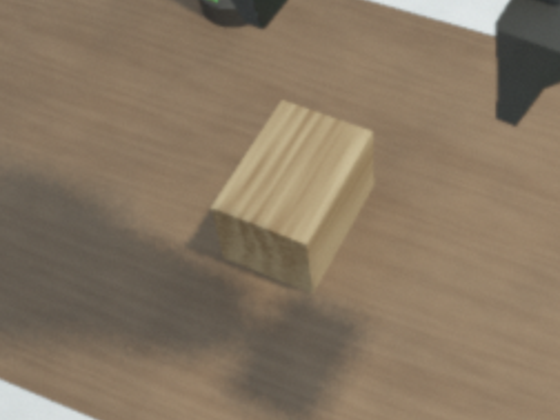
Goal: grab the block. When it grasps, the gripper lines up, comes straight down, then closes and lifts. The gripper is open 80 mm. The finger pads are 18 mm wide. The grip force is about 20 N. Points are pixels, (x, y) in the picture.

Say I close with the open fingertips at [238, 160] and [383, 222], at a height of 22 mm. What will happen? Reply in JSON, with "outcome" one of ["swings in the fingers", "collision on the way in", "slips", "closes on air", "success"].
{"outcome": "success"}
